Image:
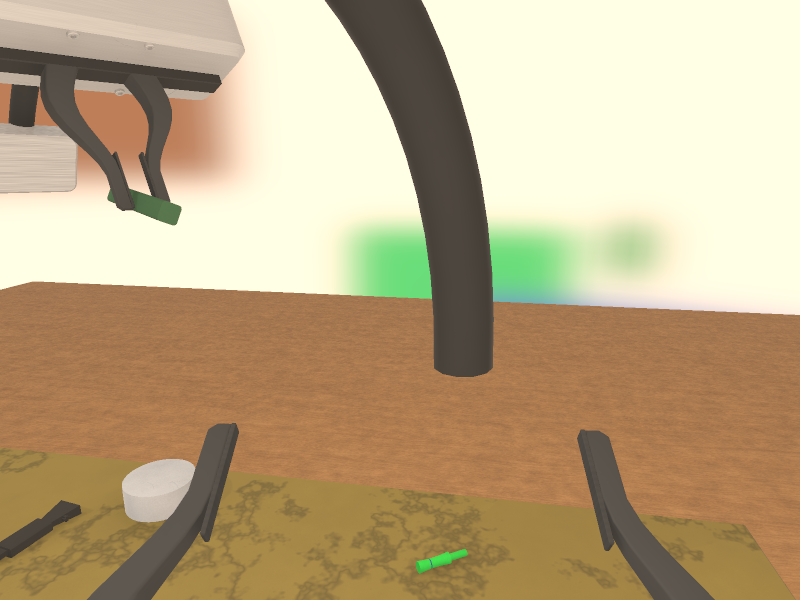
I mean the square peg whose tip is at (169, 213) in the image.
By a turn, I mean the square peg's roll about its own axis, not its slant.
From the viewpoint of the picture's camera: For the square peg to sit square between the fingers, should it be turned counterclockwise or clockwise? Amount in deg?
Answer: 22.6° counterclockwise
